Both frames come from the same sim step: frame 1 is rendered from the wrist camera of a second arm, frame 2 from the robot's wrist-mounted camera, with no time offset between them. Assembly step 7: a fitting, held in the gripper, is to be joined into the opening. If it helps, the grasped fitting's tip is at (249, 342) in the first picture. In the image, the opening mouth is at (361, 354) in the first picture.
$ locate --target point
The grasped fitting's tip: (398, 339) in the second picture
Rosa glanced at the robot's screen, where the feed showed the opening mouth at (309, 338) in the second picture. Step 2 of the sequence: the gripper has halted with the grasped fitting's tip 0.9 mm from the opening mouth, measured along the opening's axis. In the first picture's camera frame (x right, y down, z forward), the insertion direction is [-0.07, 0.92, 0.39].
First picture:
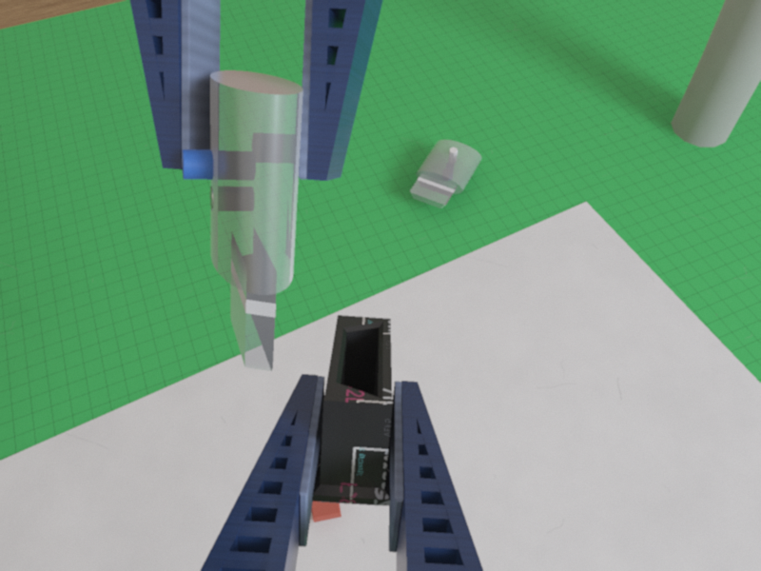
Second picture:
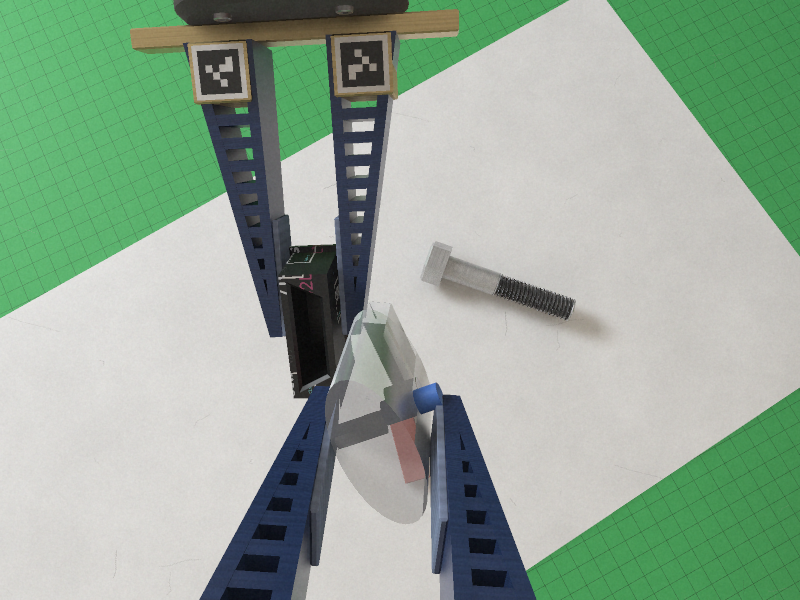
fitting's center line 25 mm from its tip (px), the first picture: (251, 244)
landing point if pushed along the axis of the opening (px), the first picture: (249, 345)
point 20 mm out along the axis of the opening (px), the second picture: (297, 368)
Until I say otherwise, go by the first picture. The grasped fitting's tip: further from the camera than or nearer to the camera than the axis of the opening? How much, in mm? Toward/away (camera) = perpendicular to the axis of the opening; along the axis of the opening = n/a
further, 3.4 mm
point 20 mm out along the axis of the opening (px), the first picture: (366, 278)
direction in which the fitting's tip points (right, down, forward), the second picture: [0.07, -0.36, 0.93]
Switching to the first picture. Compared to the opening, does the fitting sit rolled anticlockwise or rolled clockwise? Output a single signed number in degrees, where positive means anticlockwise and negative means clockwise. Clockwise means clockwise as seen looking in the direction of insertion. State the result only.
20
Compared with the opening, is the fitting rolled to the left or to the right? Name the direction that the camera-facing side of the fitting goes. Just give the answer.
right
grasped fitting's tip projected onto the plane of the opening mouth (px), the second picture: (398, 337)
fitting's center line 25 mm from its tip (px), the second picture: (391, 378)
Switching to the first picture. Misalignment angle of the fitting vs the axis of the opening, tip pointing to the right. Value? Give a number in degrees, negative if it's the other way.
-2
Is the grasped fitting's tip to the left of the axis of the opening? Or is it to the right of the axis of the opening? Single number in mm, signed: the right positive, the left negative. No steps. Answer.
-27.1
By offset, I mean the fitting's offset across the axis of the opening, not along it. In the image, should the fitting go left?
No
